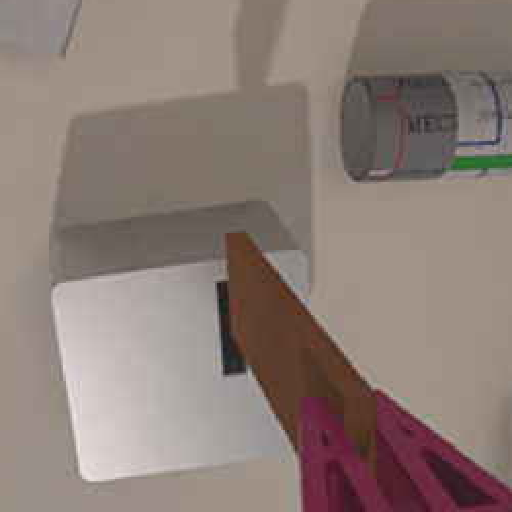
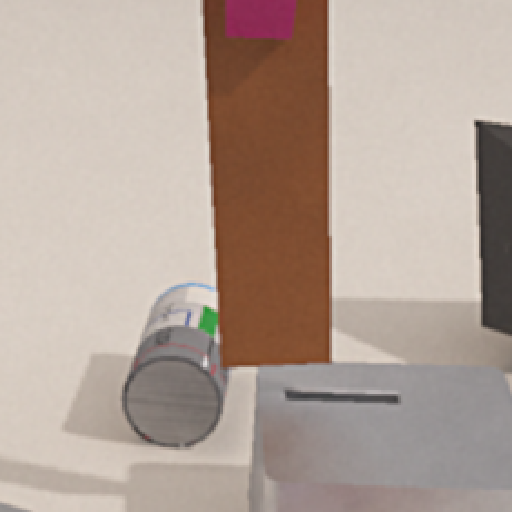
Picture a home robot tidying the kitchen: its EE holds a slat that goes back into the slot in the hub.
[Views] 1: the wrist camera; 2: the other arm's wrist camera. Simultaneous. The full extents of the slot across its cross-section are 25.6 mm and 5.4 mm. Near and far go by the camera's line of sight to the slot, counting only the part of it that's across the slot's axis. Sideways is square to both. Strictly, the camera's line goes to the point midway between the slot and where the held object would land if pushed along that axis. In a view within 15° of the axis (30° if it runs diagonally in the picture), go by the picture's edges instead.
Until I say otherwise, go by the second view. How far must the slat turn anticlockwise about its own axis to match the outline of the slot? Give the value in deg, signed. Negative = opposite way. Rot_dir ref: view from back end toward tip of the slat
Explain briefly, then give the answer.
Across its tip, its midline runs from (220, 364) to (331, 359)
Matched to the slot, that would run from (220, 365) to (331, 359)
So it's rolled about 1° clockwise
So: 1
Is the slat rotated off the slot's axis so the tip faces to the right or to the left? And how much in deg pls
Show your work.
Tip at (275, 362)
50 mm back along its center line: (269, 132)
If it were straight, that would be at (293, 133)
The difference has a component of 24.4 px to the left
At about 4.92 px/mm, that's 24.4 / 4.92 = 5.0 mm
Its back end leans asin(5.0 / 50) = 6° that way, so its tip points to the right
So: right, 6°
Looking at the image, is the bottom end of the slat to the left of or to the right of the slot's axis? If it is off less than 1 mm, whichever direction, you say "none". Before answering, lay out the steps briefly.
Tip at (275, 362), slot at (341, 395)
Gap along the axis ≈ 7.1 mm
Pushed straight in, it lands at (273, 391)
Its miss has a component of 68.2 px to the left
Scale that way ≈ 4.47 px/mm
Offset = 68.2 / 4.47 = 15.3 mm
So: left
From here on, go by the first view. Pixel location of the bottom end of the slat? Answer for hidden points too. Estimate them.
(238, 284)
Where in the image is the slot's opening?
(232, 328)
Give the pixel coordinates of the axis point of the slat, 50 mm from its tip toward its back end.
(301, 381)
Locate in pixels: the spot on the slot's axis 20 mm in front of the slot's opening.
(250, 371)
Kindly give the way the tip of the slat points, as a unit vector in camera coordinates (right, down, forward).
[-0.05, -0.29, 0.95]
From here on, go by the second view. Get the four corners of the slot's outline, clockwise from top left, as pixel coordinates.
(284, 388), (397, 392), (400, 403), (285, 399)
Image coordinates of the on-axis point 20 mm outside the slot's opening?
(350, 311)
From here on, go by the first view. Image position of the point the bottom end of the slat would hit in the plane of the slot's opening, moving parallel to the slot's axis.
(231, 271)
